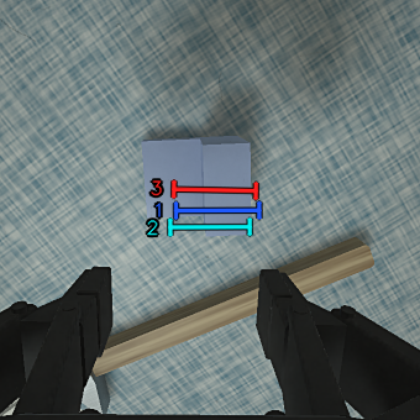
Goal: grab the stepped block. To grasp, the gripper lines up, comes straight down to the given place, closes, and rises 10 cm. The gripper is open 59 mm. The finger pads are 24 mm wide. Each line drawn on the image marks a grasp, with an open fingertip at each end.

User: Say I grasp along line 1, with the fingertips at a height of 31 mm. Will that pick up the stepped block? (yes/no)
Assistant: yes
